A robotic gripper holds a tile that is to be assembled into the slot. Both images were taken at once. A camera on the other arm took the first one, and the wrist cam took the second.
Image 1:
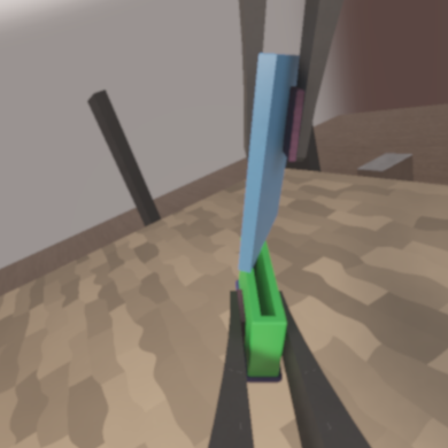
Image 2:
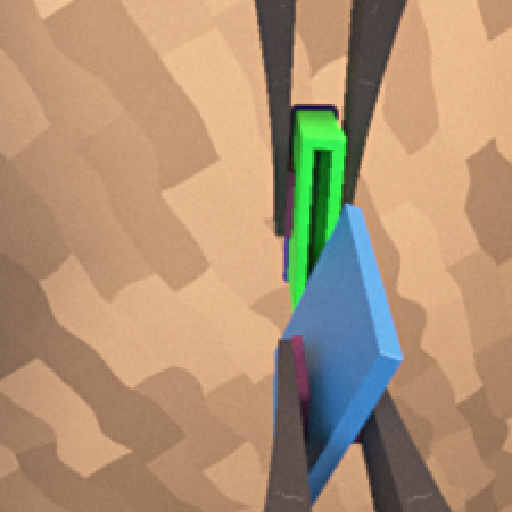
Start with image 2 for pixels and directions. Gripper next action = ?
Swing the tile's back end 3° right, pivoting on its leading end. Twist it 20° counterclockwise, as seen from its back end. Shift the tile 2.8 mm right and 8.5 mm to the near side. Then slide it straight in.
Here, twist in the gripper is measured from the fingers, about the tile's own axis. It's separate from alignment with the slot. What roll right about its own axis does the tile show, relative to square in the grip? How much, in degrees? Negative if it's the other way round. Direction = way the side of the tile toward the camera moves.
20
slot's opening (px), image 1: (259, 270)
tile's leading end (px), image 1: (260, 238)
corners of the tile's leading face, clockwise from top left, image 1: (268, 213), (277, 215), (250, 273), (238, 270)
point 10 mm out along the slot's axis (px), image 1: (261, 246)
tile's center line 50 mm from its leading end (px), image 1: (281, 79)
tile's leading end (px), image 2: (314, 285)
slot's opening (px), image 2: (317, 237)
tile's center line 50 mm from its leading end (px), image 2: (328, 431)
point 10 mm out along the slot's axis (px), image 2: (321, 256)
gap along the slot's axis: 7.6 mm
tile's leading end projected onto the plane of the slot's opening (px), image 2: (312, 270)
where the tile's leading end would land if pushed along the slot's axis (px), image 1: (259, 256)
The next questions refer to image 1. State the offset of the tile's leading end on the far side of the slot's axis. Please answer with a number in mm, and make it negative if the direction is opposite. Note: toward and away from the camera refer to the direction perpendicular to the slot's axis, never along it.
9.0
